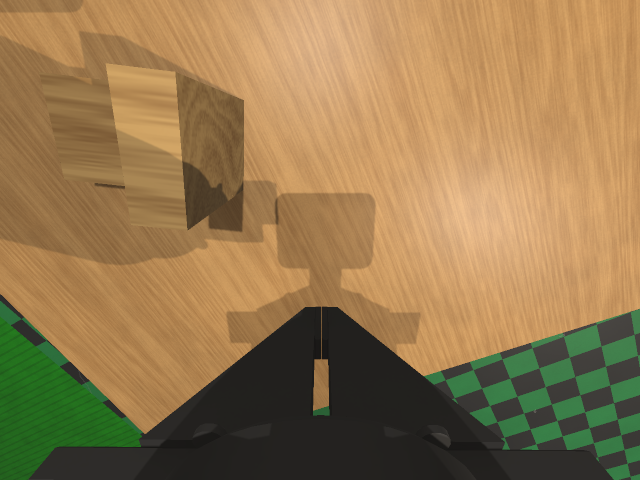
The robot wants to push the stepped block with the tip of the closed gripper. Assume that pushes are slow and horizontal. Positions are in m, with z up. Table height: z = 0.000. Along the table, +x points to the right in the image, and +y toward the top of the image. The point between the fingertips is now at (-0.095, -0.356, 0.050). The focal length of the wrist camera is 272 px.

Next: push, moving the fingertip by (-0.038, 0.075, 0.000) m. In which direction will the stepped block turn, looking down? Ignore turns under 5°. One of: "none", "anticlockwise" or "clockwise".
anticlockwise

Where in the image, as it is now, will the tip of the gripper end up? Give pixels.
(180, 84)

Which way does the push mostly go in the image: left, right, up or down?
up

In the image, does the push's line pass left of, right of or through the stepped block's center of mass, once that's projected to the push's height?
Right of it
